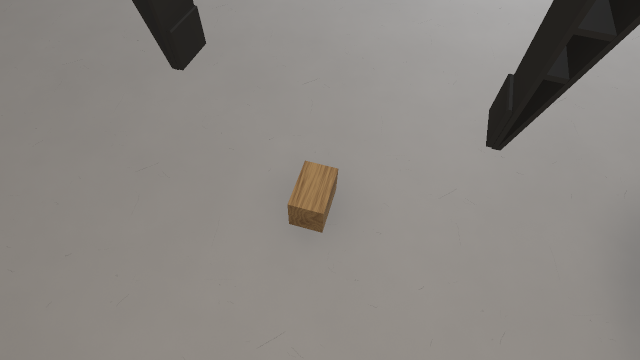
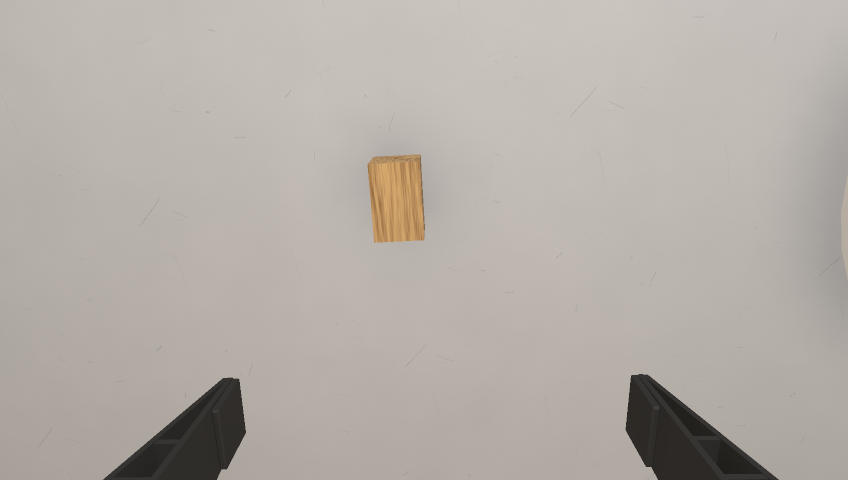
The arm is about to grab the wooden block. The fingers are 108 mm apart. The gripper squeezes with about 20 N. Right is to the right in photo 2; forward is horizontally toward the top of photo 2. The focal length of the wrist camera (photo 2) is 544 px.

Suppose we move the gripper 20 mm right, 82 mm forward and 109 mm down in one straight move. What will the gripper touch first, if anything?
Nothing

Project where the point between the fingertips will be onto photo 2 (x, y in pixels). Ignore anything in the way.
[479, 92]

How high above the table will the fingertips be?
29 mm

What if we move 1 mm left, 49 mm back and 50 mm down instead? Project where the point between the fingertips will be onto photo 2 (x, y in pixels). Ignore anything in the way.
[429, 440]

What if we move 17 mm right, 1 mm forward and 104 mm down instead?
[468, 275]

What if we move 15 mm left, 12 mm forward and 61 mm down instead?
[393, 286]

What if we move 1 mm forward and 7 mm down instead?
[434, 386]

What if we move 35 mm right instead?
[557, 404]

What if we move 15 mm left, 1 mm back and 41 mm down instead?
[389, 339]
